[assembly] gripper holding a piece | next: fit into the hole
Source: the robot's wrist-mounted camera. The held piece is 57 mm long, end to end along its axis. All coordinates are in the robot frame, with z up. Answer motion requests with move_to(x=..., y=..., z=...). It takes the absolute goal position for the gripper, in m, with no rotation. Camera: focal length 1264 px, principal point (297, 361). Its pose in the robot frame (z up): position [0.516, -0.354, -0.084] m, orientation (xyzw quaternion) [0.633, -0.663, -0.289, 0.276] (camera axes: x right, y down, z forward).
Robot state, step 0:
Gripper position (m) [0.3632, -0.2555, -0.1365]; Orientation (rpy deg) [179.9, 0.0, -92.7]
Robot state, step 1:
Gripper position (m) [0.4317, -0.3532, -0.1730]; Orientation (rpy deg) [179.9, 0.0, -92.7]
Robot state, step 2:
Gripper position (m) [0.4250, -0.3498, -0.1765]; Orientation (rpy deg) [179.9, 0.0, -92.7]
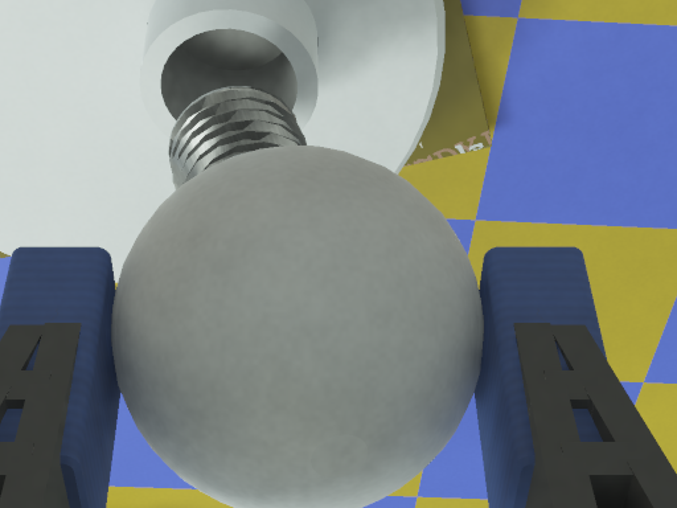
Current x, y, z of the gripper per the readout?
[0.4250, -0.3498, -0.1765]
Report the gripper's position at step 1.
[0.4317, -0.3532, -0.1730]
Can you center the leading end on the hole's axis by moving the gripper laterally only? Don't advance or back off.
move_to(x=0.4260, y=-0.3489, z=-0.1765)
